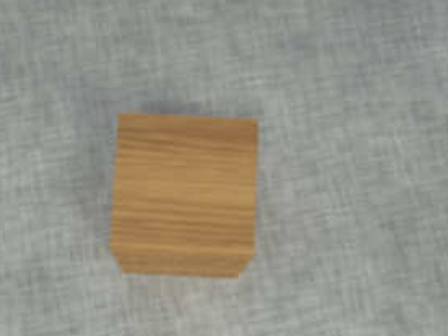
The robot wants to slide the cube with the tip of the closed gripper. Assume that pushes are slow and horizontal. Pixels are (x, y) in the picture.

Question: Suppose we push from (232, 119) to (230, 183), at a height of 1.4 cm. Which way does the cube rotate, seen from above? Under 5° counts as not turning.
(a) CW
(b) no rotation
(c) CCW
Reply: a
